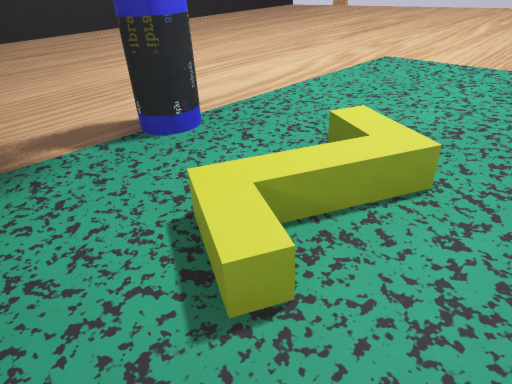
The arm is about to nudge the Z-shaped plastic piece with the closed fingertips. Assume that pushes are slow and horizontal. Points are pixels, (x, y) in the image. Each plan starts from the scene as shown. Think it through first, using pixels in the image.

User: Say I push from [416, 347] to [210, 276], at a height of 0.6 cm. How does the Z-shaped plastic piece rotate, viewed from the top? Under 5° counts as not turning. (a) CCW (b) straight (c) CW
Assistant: Center of mass: [316, 179]
Looking along the push, its line passes 7.5 cm left of the center of mass.
Pushing on the left turns it clockwise.
Answer: c

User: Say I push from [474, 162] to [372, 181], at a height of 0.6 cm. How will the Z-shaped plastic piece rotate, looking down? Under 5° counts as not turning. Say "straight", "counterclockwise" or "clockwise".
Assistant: Center of mass: [316, 179]
Looking along the push, its line passes 0.1 cm left of the center of mass.
That leaves almost no lever to turn it.
Answer: straight

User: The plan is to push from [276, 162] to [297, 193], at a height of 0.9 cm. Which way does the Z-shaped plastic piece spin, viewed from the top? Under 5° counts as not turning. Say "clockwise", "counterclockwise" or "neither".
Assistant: Center of mass: [316, 179]
Looking along the push, its line passes 1.2 cm right of the center of mass.
Pushing on the right turns it counterclockwise.
Answer: counterclockwise
